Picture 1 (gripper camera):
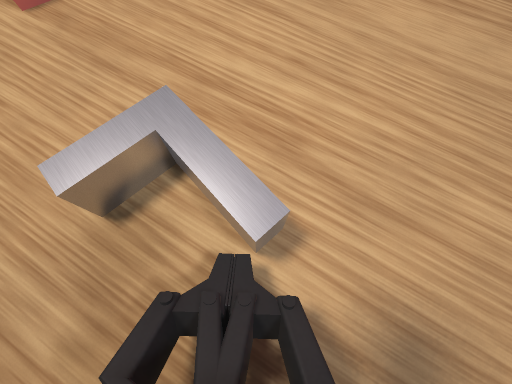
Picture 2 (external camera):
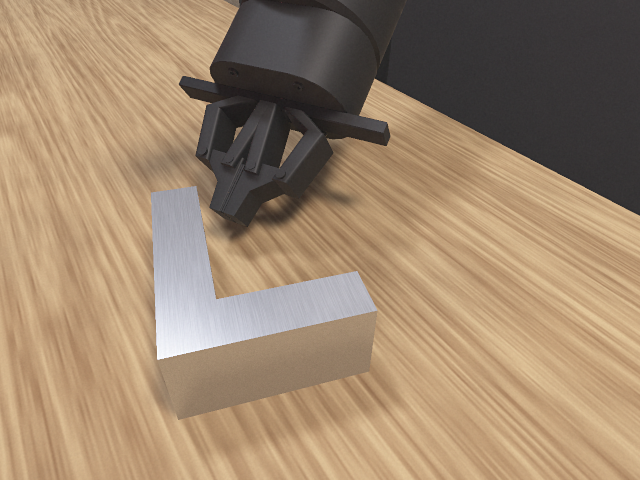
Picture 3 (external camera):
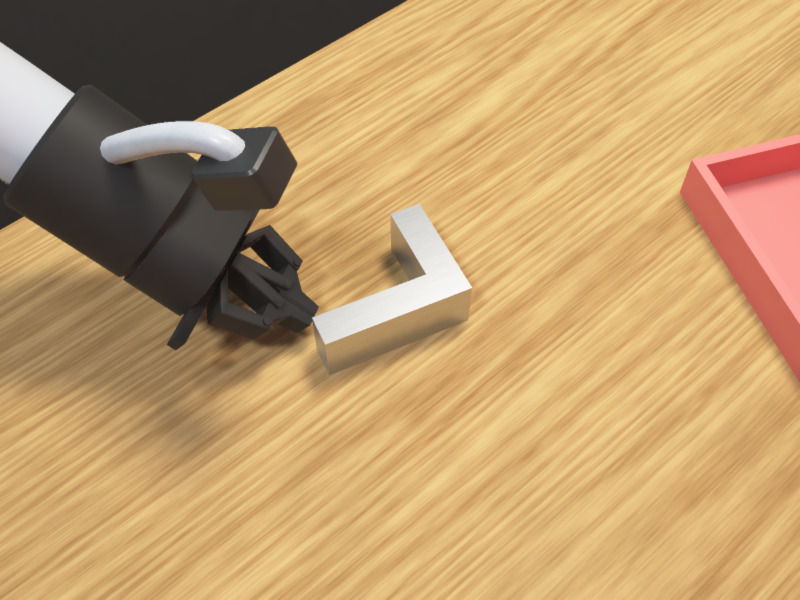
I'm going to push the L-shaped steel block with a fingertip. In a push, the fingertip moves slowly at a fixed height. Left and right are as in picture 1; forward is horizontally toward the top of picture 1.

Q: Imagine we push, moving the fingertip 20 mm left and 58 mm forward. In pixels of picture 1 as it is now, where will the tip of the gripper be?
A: (200, 152)

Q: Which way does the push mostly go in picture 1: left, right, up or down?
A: up

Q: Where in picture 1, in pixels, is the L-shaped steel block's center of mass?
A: (177, 167)

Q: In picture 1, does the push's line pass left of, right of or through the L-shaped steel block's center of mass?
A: Right of it

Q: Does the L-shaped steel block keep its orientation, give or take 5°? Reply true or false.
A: false

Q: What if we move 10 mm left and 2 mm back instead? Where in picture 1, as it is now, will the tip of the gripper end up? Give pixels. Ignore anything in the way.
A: (211, 269)
